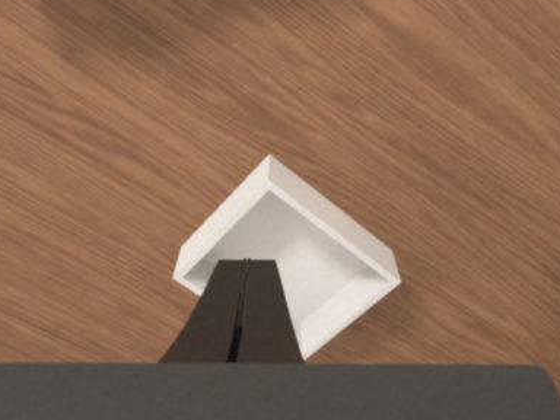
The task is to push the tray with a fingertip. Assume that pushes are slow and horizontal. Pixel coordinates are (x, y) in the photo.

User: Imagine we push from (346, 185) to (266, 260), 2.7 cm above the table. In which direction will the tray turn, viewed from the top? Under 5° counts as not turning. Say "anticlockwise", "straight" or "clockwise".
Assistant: anticlockwise
